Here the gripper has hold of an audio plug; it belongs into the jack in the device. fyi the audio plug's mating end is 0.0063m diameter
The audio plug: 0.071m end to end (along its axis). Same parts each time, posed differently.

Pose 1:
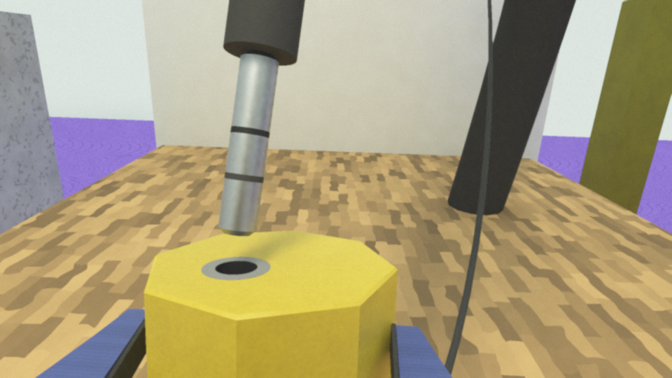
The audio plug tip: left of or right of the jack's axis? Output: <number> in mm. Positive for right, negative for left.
0.1
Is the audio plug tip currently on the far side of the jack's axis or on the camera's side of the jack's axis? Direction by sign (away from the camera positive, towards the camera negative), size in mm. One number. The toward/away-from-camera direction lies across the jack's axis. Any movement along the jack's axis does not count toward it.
0.1

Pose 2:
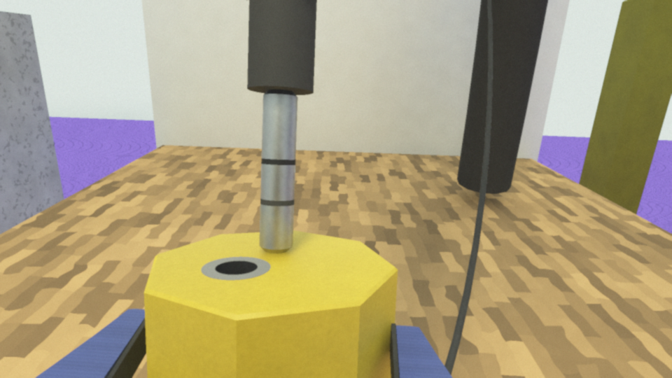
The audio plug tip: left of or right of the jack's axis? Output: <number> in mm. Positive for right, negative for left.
6.9
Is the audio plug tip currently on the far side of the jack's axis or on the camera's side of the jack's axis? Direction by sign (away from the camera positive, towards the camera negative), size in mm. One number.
8.3

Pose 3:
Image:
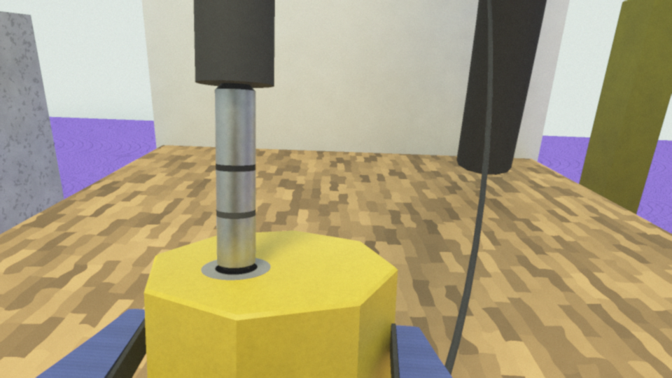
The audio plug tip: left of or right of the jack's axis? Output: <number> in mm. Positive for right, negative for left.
0.0
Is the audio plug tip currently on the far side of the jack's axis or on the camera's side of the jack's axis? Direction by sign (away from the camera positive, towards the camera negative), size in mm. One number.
0.0

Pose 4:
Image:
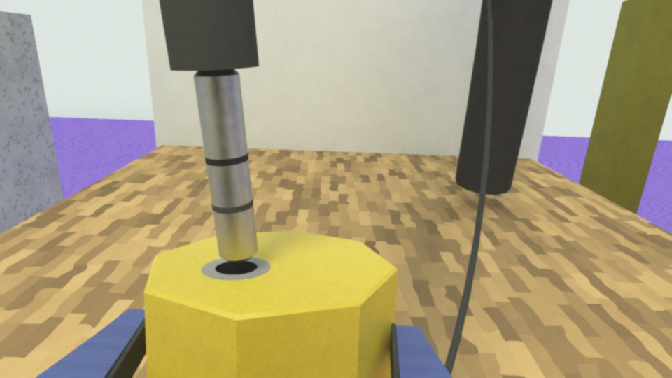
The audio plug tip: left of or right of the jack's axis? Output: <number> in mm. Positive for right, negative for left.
0.5
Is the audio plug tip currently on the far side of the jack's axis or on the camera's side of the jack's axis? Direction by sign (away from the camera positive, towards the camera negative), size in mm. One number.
-1.1

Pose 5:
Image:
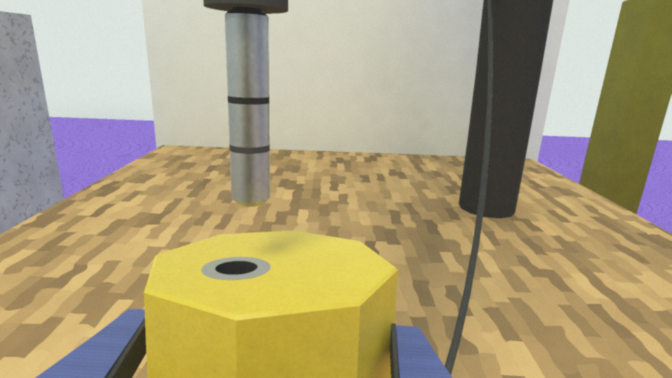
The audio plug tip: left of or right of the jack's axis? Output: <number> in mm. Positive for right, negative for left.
2.4
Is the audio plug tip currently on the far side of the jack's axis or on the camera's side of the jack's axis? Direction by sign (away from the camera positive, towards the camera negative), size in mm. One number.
0.8

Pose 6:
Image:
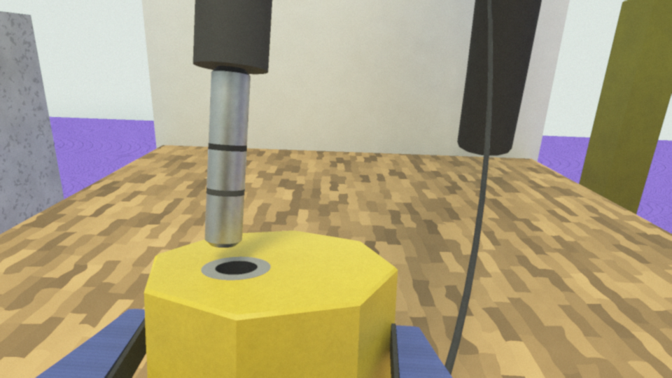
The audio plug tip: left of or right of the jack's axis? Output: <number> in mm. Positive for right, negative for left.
-2.2
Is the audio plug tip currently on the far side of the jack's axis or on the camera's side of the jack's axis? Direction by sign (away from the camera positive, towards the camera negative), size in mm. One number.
3.7

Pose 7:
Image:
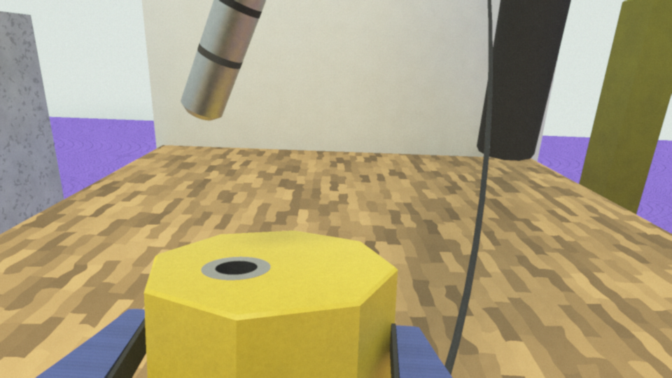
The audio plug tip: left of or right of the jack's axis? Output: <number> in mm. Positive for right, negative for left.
-5.3
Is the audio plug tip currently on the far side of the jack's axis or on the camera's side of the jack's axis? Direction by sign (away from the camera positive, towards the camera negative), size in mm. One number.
-1.4

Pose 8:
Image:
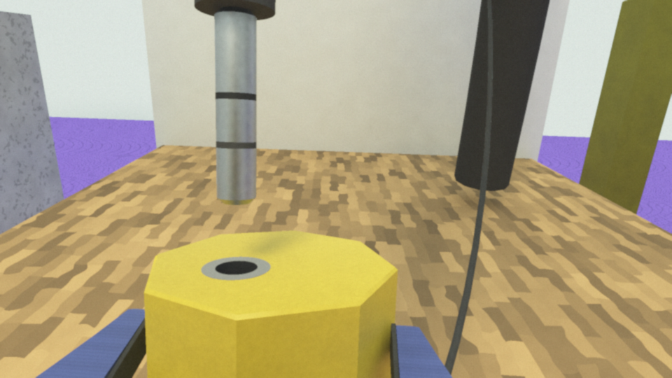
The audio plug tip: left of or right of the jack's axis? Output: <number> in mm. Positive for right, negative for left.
0.1
